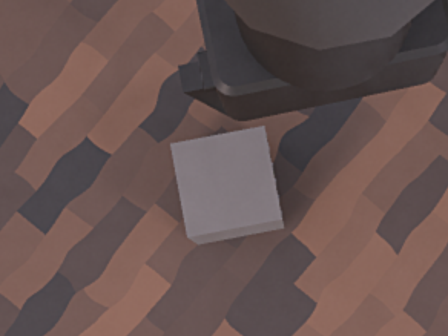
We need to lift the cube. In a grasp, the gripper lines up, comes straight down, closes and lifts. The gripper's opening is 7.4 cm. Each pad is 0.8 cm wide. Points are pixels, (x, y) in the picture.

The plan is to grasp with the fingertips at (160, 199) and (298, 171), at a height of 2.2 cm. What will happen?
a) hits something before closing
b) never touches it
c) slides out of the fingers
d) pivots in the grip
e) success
e
